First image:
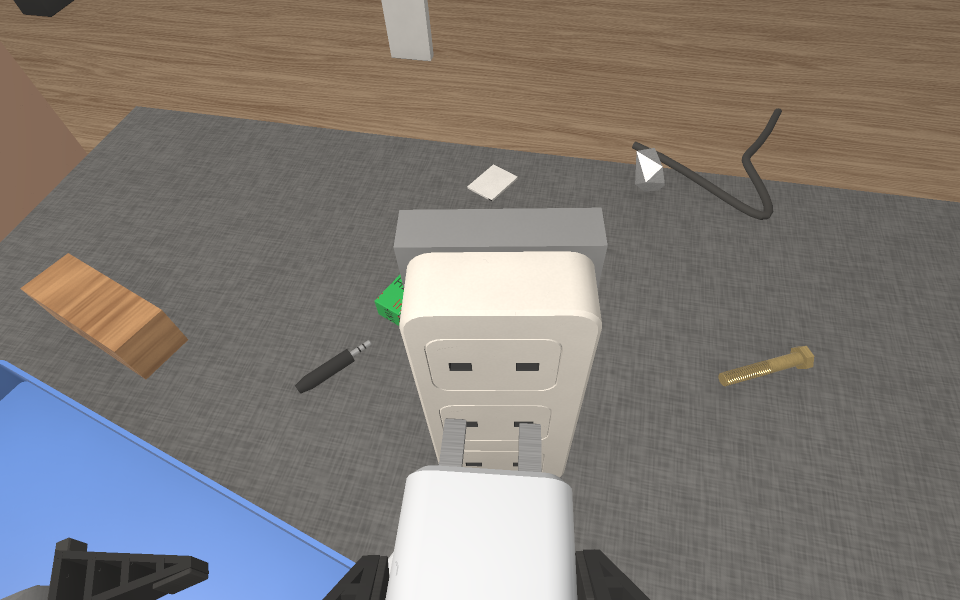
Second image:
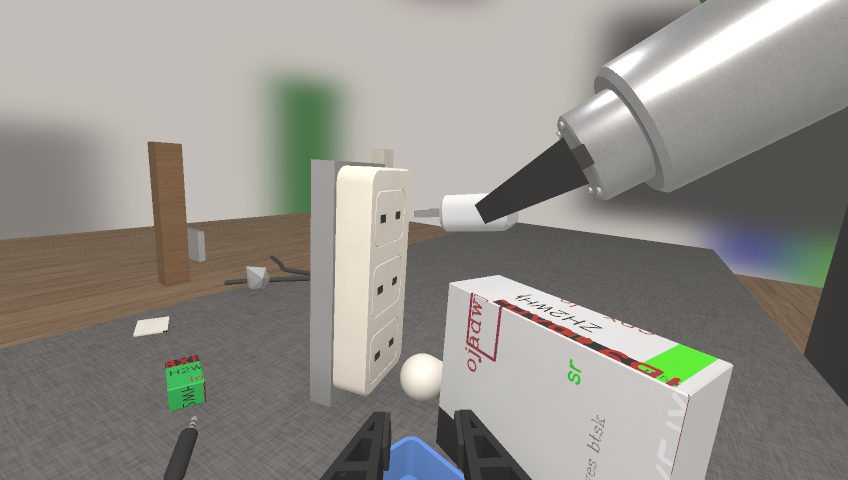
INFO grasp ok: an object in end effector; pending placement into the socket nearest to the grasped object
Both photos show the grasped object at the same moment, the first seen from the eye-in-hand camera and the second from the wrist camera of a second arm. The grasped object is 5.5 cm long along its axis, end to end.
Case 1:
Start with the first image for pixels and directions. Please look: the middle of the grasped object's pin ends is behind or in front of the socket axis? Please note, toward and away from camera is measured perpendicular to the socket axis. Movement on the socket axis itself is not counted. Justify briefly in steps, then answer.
The first image: leading end at [492, 423], socket at [493, 367]
The second image: leading end at [423, 212], socket at [391, 217]
Let g be the gap along the axis, d the offset away from the first image's camera, and s the offset to the right in the first image
s ≈ -0.2 mm
In the first image it looks 16.7 mm out along the axis: 0.87 g + 0.49 d = 16.7
In the second image it looks -5.0 mm across the axis (down is positive): 0.99 d - 0.13 s = -5.0
Solving: g = 22.1 mm, d = -5.1 mm
Answer: in front

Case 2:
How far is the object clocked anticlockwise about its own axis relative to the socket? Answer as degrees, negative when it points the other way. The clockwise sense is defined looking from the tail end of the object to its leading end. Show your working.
Across its leading end, its midline runs from [445, 420] to [540, 426]
Matched to the socket, that would run from [445, 421] to [540, 425]
So it's rolled about 2° clockwise
Answer: -2

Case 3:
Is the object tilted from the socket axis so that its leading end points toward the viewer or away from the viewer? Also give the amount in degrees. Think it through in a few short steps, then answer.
If it were straight, the object would be seen about 67° from end-on
It's seen about 59° from end-on
Its tail end leans 67 - 59 = 8° toward the viewer, so its leading end points away from the viewer
Answer: 8 degrees away
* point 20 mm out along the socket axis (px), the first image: [493, 424]
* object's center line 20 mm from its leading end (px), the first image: [488, 488]
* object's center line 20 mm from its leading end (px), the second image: [453, 212]
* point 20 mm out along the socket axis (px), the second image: [419, 220]
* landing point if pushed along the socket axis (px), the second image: [391, 209]
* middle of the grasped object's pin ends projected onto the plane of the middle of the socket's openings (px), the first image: [493, 359]
